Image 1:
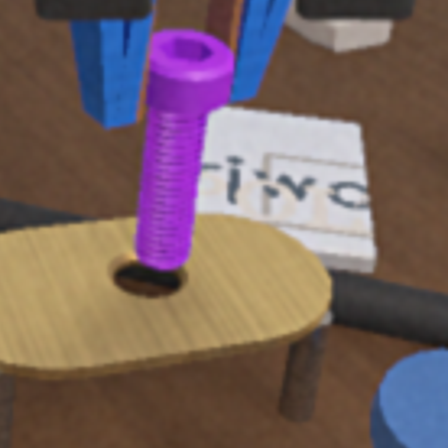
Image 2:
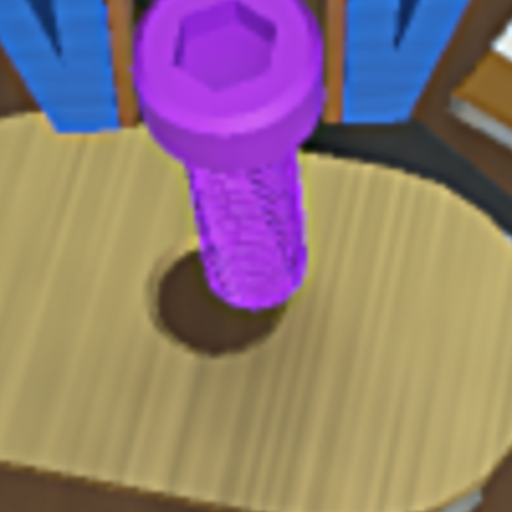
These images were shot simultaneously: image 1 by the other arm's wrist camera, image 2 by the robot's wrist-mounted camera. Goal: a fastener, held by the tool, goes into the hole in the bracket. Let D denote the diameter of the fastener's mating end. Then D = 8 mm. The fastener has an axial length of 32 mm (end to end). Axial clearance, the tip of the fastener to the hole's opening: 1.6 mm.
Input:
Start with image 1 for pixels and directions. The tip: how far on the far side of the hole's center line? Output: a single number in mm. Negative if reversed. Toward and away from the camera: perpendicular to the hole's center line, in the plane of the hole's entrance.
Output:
3
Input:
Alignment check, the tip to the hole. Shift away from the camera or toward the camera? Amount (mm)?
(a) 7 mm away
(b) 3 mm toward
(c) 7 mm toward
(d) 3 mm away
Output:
b
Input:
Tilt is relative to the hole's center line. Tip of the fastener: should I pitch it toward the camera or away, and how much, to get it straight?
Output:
Toward, 4°
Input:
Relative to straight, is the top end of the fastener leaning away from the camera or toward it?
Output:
It leans 4 degrees toward the camera.
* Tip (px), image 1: x=161, y=252
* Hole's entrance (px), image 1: x=147, y=273
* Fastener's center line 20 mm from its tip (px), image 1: x=176, y=129
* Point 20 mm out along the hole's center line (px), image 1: x=162, y=145
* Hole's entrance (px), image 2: x=217, y=292
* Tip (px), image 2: x=256, y=264
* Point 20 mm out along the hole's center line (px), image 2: x=206, y=154
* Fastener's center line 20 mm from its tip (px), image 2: x=238, y=135
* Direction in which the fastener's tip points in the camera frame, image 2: [0.08, 0.49, 0.87]
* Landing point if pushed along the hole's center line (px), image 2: x=256, y=274
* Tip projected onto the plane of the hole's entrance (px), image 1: x=160, y=262
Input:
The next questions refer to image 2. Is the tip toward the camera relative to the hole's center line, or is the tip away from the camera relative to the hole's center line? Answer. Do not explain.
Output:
Away
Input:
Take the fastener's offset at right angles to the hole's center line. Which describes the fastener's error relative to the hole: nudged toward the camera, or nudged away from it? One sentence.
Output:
It's nudged away from the camera.
